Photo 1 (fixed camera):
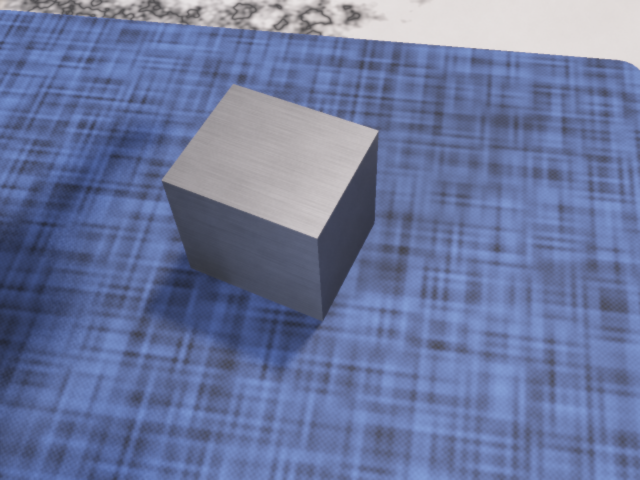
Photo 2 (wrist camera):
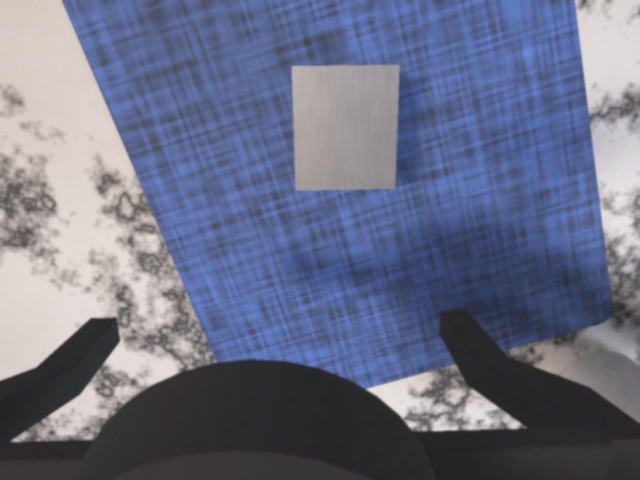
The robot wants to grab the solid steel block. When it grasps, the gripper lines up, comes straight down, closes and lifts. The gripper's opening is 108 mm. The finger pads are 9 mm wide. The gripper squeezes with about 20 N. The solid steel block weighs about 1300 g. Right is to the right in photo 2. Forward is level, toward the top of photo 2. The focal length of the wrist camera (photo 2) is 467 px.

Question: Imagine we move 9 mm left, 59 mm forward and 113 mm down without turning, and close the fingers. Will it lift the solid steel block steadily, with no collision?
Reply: No.

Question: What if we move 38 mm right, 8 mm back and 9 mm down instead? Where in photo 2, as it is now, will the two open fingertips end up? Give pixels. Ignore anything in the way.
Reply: (237, 337) and (534, 330)

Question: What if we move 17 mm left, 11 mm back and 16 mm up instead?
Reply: (49, 388) and (398, 380)

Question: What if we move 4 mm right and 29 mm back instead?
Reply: (140, 403) and (444, 396)

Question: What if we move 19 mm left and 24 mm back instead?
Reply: (71, 392) and (380, 385)

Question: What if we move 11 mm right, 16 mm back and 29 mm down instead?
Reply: (178, 329) and (443, 323)

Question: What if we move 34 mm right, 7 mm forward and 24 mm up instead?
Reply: (204, 347) and (581, 339)

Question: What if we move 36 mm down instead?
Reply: (153, 287) and (415, 282)
